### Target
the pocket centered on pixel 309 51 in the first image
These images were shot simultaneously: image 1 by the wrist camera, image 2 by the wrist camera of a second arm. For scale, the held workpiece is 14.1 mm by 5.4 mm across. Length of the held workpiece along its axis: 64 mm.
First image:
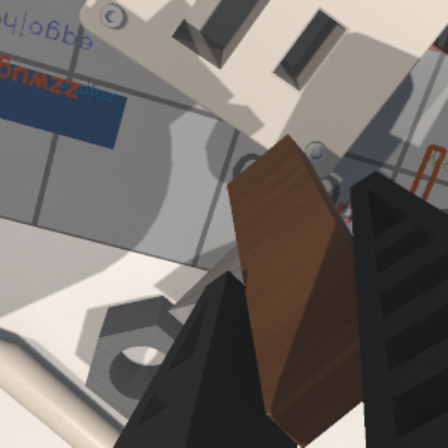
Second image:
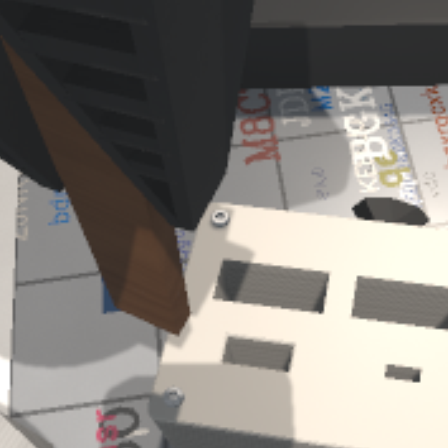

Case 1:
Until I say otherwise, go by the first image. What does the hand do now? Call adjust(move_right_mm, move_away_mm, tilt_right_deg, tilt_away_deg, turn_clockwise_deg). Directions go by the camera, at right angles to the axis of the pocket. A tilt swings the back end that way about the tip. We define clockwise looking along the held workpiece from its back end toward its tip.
adjust(12.0, -15.2, -6, 3, -15)
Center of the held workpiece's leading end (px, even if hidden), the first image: [266, 169]
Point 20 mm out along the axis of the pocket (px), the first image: [319, 77]
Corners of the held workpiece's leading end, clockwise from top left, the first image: [230, 183], [287, 136], [302, 154], [246, 201]
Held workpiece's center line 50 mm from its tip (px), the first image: [317, 310]
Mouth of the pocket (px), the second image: [257, 352]
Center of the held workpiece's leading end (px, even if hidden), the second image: [153, 312]
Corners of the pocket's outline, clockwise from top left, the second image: [227, 335], [293, 344], [288, 371], [221, 361]
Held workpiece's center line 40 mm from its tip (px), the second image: [114, 184]
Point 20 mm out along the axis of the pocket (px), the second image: [248, 309]
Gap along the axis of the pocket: 18.5 mm
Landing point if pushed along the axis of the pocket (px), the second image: [172, 352]
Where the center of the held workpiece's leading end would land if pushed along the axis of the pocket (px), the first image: [264, 134]
